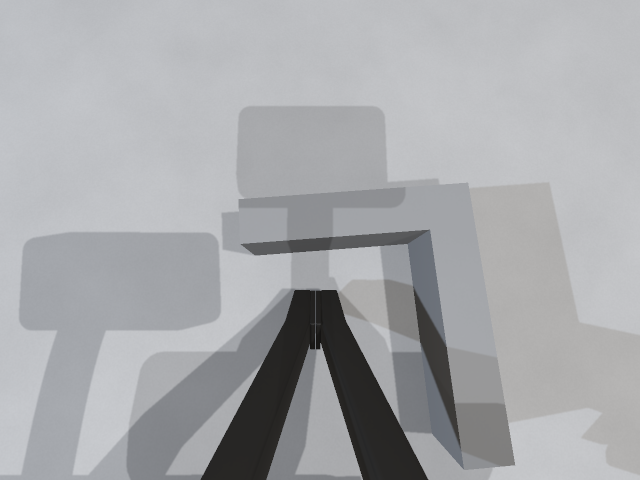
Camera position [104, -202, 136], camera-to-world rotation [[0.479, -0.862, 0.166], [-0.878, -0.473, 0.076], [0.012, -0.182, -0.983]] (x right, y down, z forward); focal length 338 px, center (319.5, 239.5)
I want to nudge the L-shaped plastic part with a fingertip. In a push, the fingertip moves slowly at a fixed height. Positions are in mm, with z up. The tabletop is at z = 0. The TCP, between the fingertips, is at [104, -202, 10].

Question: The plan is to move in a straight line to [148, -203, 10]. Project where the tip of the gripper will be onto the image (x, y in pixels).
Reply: [372, 200]

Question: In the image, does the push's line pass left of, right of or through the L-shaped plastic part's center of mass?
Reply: Left of it

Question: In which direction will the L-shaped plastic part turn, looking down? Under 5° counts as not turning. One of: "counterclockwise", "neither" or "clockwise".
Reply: clockwise
